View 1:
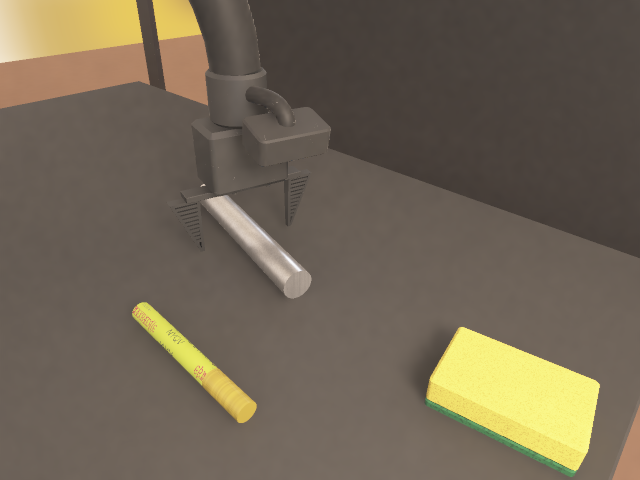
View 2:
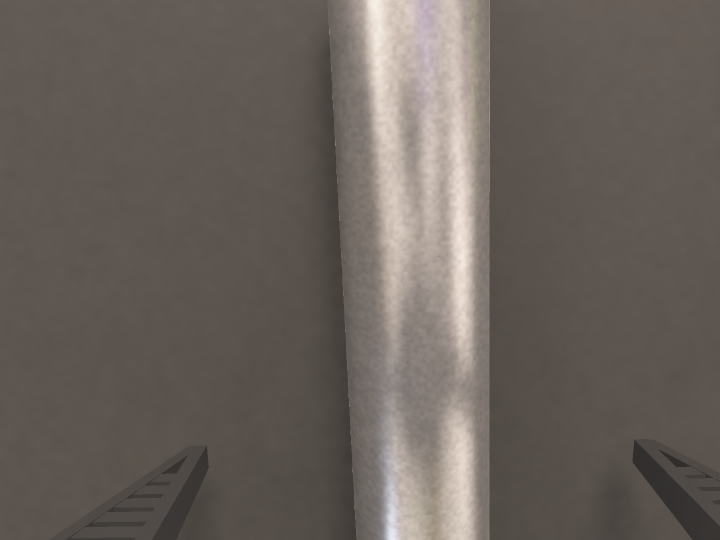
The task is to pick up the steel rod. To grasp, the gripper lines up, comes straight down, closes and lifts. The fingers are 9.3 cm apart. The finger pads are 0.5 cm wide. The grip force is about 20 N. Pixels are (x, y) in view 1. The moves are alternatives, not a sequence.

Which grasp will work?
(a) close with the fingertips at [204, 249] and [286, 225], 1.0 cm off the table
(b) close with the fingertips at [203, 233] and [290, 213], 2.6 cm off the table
(a)

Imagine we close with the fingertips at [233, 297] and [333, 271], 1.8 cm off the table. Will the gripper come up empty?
Yes.

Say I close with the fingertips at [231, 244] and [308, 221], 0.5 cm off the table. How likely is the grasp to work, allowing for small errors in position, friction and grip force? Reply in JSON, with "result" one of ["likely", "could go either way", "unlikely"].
{"result": "likely"}
